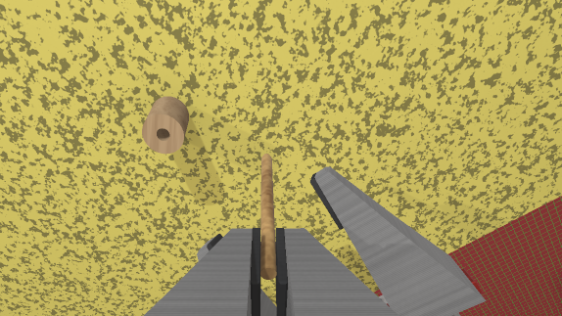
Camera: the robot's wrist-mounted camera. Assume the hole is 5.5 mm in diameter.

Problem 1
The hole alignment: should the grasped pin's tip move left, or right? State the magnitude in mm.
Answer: 44 mm left

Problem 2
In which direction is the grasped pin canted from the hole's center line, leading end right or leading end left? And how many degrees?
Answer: 3.0° right

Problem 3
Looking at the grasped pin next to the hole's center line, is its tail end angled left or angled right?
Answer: Left

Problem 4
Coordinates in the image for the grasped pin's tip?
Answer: x=266, y=156

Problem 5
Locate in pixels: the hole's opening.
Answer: x=163, y=134

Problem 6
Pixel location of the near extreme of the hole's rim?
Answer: x=163, y=128

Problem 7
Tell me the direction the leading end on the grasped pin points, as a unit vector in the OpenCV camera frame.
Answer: [0.02, -0.63, 0.77]

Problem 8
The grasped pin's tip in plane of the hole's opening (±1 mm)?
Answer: No

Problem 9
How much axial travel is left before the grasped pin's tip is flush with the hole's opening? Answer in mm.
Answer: 10 mm

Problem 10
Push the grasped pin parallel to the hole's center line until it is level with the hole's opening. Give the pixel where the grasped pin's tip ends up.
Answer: x=265, y=146

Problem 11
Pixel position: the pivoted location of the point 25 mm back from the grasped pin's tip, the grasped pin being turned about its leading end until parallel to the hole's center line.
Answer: x=270, y=187
